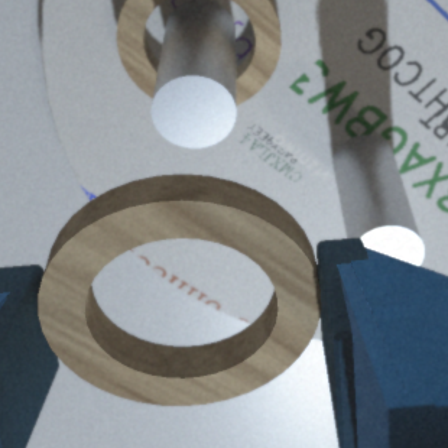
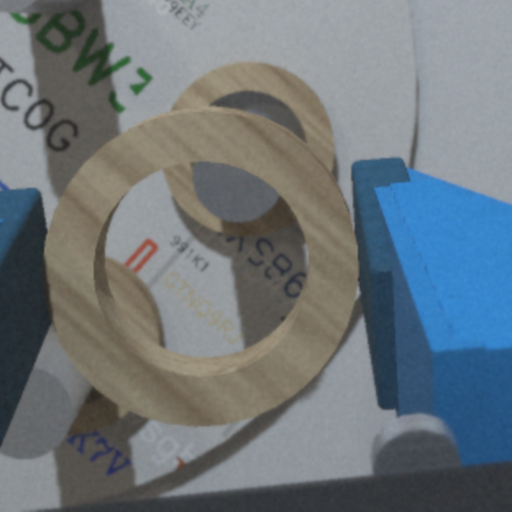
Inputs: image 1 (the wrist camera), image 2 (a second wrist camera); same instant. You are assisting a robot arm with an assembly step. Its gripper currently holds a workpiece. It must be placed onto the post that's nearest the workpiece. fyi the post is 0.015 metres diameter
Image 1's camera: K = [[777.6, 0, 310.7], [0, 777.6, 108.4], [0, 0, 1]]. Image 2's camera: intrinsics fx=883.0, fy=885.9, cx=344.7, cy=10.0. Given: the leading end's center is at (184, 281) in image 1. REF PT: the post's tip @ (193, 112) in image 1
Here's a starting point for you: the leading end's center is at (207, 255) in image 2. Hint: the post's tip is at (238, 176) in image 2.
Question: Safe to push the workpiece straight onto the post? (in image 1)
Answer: Yes. It's lined up and straight, so guide it straight on.

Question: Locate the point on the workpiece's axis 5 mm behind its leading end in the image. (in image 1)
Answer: (183, 310)

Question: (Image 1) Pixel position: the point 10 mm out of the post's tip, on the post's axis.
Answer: (191, 143)

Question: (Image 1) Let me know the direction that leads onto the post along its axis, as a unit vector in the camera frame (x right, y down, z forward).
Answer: [-0.09, -0.51, 0.86]

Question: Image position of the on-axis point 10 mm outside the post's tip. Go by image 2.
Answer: (234, 188)

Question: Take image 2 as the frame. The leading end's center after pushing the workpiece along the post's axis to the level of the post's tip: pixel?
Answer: (233, 182)

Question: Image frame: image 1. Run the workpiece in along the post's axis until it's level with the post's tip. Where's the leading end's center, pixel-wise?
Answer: (198, 108)

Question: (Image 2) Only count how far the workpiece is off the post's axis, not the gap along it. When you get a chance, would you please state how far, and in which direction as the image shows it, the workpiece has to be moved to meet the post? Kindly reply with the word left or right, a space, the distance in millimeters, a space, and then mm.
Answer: right 0.8 mm
